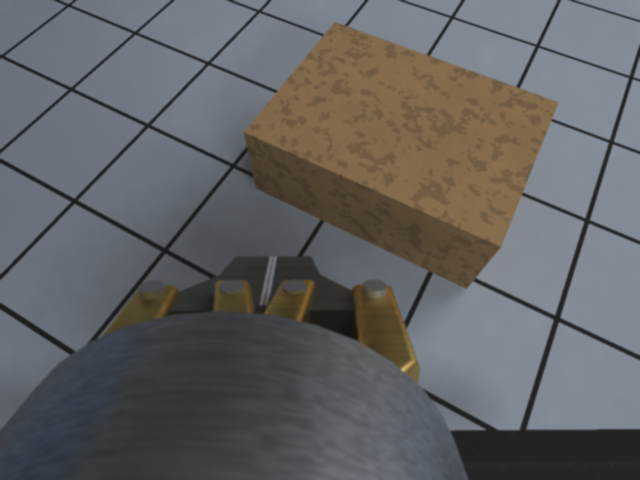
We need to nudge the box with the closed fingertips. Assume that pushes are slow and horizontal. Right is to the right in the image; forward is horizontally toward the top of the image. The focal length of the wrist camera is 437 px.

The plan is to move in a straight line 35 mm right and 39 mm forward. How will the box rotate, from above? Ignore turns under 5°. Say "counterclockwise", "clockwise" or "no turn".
counterclockwise
